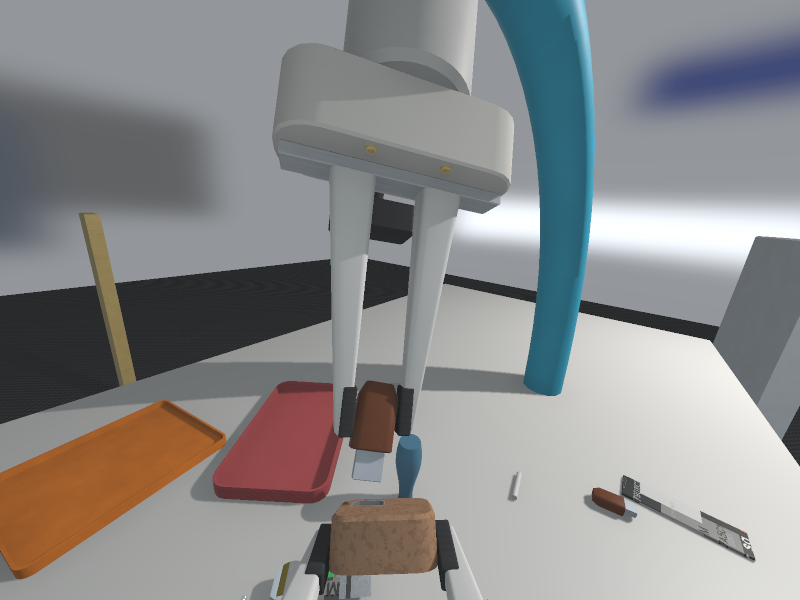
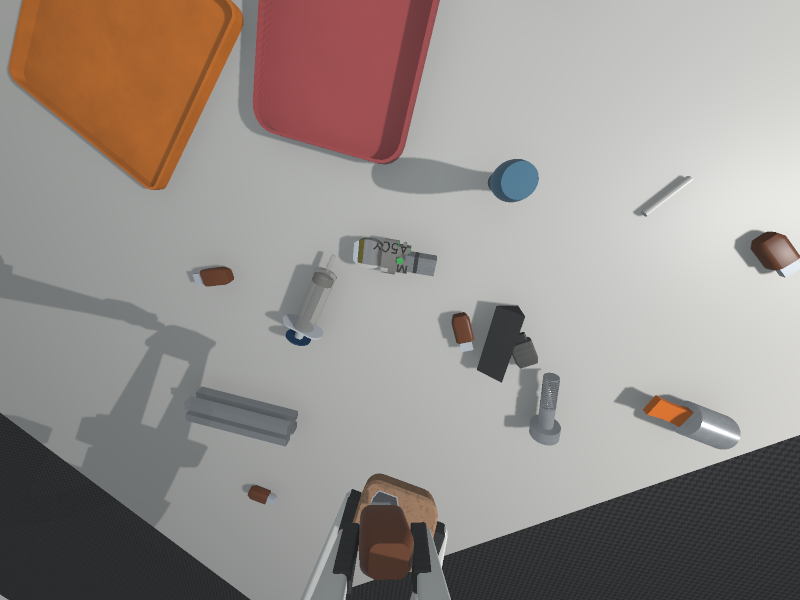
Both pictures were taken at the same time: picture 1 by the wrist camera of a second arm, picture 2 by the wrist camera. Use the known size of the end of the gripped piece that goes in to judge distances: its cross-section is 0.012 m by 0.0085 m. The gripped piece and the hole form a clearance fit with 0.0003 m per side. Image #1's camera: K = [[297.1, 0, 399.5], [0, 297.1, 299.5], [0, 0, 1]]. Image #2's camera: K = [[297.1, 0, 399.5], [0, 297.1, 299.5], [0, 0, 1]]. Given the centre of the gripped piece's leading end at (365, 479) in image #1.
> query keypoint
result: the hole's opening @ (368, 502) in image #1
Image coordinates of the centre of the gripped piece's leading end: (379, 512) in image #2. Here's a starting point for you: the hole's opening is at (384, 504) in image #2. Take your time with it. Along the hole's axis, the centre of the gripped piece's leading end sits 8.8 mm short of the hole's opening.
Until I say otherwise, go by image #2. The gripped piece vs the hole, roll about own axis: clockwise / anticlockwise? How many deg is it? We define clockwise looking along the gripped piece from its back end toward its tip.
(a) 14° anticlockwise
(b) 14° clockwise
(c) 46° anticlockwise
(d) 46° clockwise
a
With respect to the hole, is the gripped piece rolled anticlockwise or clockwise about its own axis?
anticlockwise
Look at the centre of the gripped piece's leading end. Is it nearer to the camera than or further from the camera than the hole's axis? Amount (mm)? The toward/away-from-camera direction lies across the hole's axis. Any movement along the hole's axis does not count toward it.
1 mm further
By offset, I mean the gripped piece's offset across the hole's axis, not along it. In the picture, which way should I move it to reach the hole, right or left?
right
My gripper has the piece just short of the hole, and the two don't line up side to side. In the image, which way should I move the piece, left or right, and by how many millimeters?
Right, 2 mm
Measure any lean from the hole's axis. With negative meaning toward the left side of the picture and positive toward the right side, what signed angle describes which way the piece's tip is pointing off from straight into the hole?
-9°
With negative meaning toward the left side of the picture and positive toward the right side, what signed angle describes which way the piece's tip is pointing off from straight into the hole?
-9°
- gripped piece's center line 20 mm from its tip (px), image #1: (372, 428)
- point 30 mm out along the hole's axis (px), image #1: (369, 425)
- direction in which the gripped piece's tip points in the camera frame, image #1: [-0.12, 0.91, -0.40]
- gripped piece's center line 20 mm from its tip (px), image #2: (383, 533)
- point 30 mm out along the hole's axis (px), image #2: (380, 530)
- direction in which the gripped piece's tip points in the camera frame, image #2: [-0.14, 0.29, 0.95]
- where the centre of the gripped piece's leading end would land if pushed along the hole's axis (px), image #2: (381, 506)
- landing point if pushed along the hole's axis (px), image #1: (364, 503)
